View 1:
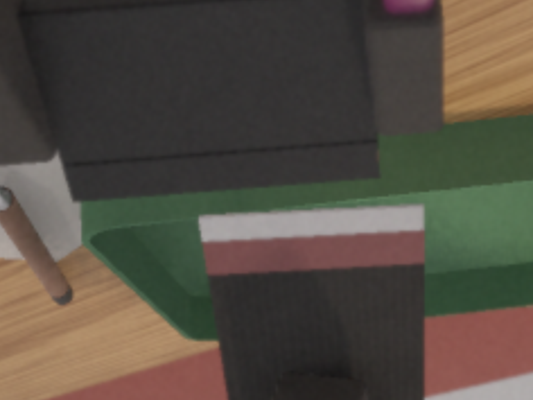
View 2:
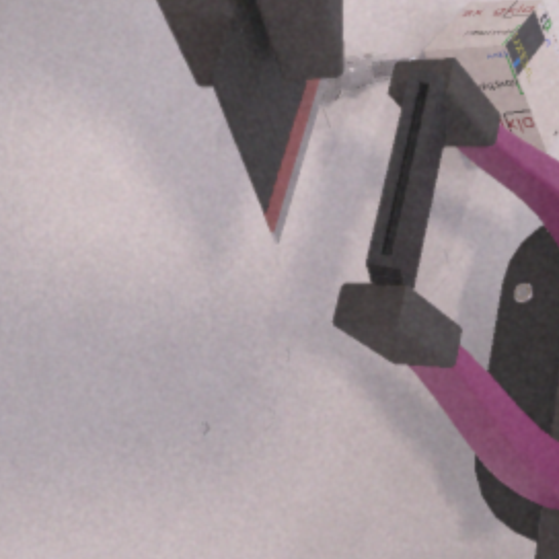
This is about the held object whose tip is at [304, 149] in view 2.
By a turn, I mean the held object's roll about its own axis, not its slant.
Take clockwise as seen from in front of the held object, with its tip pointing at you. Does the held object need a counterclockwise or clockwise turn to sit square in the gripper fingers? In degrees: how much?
clockwise, 15 degrees
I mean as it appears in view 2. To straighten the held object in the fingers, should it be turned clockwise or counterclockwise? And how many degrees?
counterclockwise, 15 degrees
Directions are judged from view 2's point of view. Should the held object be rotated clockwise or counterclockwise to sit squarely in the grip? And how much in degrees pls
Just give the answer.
counterclockwise, 15 degrees
